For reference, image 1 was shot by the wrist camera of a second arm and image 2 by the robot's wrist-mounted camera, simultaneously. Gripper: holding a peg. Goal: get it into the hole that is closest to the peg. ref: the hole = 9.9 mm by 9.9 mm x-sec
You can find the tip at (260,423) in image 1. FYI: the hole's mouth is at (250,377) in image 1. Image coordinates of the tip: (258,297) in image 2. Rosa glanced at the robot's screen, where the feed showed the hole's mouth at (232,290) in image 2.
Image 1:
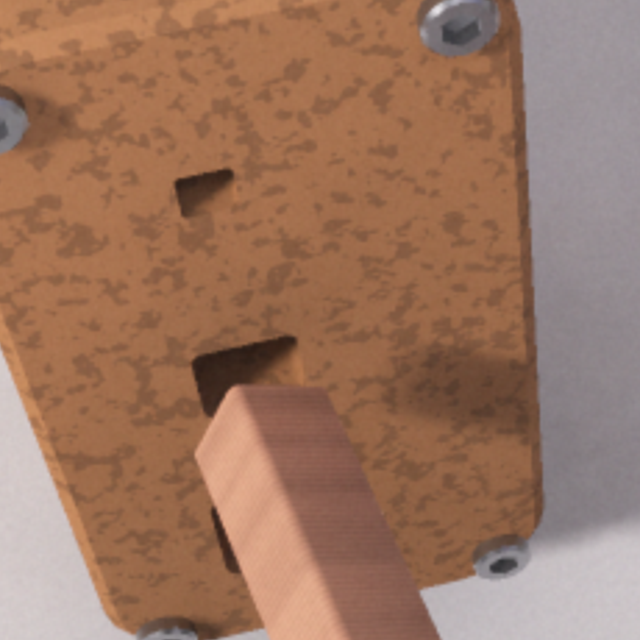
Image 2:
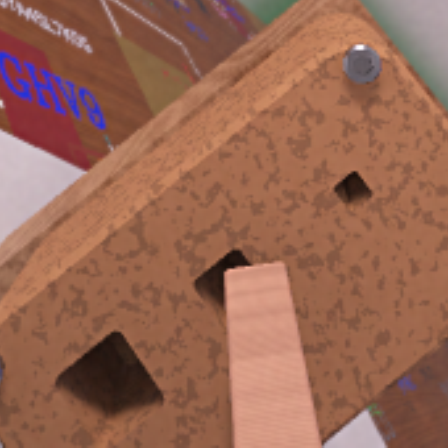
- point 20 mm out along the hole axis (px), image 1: (293,557)
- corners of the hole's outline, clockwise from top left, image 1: (188,357), (296,333), (309,396), (206,420)
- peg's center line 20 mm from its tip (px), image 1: (339,603)
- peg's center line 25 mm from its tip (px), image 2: (275,429)
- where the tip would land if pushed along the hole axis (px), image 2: (259,267)
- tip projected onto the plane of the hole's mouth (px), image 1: (240,339)
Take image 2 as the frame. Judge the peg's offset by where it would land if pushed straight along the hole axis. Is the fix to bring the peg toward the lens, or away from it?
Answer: Away from the lens, 4.0 mm.
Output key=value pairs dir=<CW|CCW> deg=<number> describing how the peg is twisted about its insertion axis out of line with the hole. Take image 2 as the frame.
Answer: dir=CW deg=31.2
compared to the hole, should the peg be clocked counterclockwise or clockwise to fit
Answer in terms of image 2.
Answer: counterclockwise
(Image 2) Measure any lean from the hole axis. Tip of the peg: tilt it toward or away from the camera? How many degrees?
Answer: Away, 5.4°
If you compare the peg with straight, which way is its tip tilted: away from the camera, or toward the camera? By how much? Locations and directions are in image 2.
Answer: Toward the camera, 5.4 degrees
